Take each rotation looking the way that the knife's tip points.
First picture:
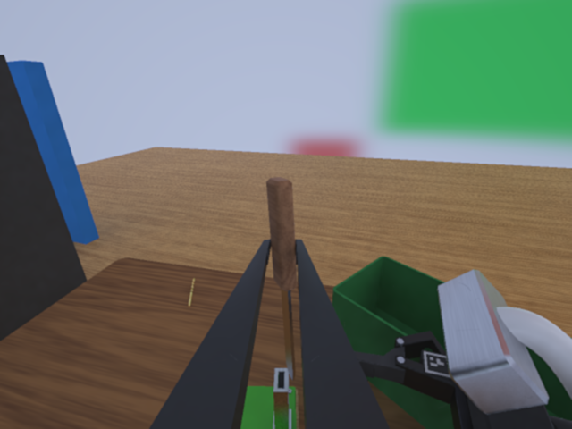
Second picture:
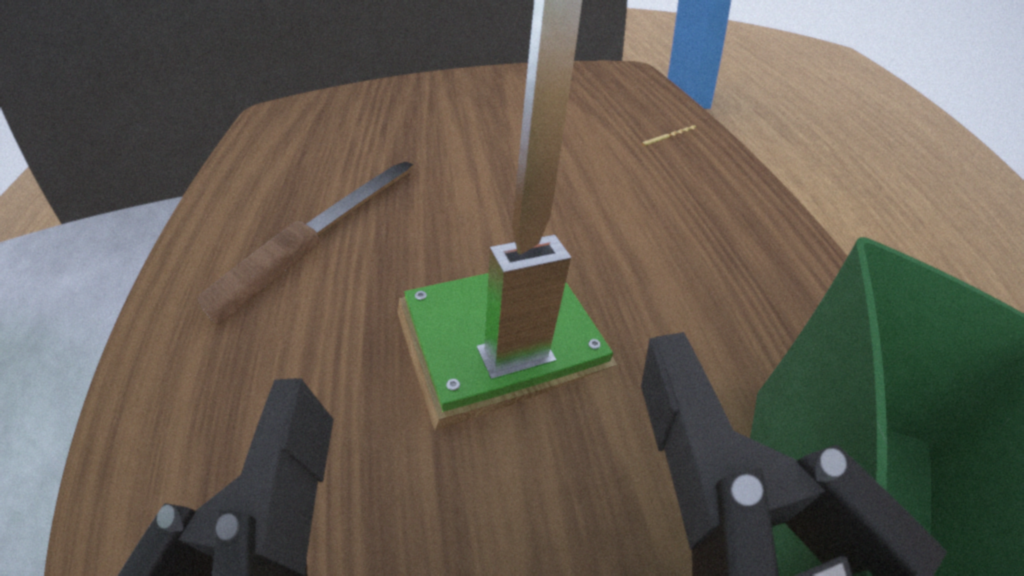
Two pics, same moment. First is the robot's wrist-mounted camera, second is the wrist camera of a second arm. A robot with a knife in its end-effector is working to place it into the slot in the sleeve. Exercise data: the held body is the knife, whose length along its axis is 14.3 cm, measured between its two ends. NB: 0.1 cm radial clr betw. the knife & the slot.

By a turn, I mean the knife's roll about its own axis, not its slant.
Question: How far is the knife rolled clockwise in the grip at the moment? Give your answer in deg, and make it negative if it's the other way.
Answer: -24.3
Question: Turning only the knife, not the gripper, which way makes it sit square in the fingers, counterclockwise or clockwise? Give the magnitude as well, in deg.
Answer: 24.3° clockwise
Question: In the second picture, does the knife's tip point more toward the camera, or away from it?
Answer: Away
